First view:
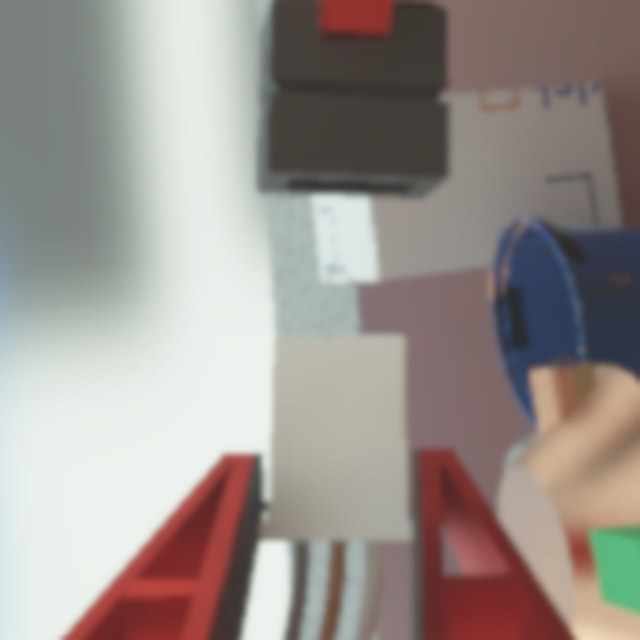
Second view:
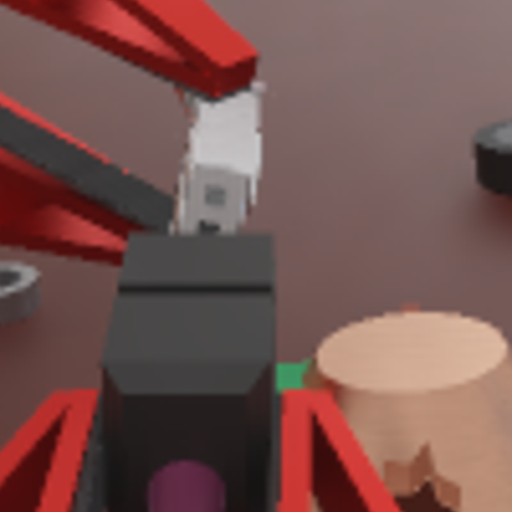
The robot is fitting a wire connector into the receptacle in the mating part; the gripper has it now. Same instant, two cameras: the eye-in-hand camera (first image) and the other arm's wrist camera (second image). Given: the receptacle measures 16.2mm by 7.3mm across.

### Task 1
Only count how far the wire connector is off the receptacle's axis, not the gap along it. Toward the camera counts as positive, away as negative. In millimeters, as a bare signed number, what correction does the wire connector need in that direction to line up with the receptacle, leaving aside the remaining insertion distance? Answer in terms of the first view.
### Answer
-0.9
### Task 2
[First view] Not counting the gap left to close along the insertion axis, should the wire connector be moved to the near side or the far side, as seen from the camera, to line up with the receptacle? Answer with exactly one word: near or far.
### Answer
far
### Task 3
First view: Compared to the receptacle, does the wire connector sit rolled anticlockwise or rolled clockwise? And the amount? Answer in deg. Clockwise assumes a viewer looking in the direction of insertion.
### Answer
Anticlockwise, 13°
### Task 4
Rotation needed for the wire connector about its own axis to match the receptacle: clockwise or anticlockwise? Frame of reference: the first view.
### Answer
Clockwise
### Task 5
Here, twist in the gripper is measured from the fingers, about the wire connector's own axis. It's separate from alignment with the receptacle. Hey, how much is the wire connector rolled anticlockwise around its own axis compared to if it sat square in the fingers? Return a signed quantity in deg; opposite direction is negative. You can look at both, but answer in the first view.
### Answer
0
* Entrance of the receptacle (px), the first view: (350,186)
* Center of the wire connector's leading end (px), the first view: (340,338)
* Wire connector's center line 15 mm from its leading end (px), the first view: (339,470)
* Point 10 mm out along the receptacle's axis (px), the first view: (349,266)
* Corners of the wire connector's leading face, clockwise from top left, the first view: (272,336), (405,335), (405,339), (279,340)
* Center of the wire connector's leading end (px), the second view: (207,232)
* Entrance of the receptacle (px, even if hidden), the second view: (204,336)
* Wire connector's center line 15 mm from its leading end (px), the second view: (215,169)
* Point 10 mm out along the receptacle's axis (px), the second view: (210,283)
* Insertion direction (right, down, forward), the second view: [0.00, 0.26, -0.97]
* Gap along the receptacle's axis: 18.6 mm
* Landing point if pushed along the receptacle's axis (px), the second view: (196,326)
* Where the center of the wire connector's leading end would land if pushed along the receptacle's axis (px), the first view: (342,185)
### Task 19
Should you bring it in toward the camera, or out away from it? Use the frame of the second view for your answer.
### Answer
Out away from it
